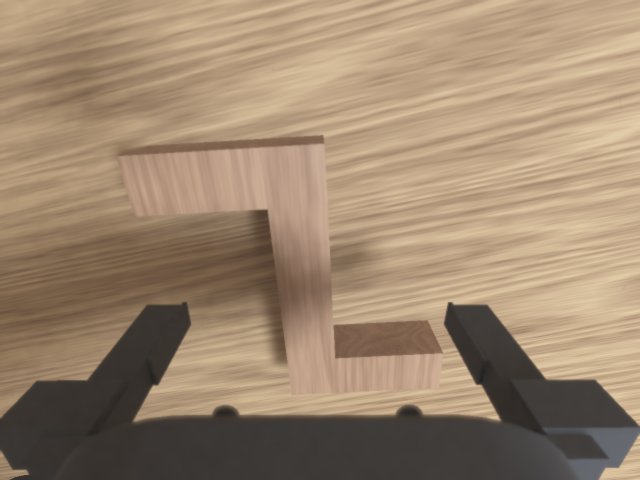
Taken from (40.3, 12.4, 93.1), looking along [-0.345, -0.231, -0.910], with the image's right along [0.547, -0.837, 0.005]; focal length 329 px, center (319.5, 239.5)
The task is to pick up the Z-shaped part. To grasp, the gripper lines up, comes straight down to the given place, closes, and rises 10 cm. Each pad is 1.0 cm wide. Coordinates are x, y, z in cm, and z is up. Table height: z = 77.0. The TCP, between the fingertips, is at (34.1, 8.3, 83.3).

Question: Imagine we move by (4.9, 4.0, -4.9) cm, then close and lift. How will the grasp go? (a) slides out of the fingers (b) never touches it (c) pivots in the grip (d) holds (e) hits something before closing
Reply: b
